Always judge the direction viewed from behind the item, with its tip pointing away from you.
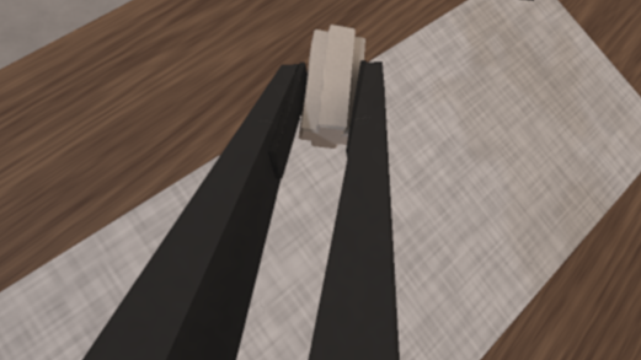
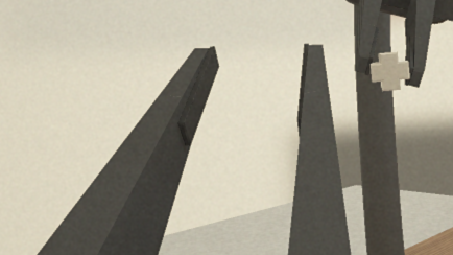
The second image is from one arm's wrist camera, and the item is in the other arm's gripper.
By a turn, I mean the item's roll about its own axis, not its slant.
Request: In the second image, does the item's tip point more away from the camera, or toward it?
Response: Toward

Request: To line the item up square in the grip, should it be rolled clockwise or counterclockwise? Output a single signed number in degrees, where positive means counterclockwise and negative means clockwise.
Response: 19
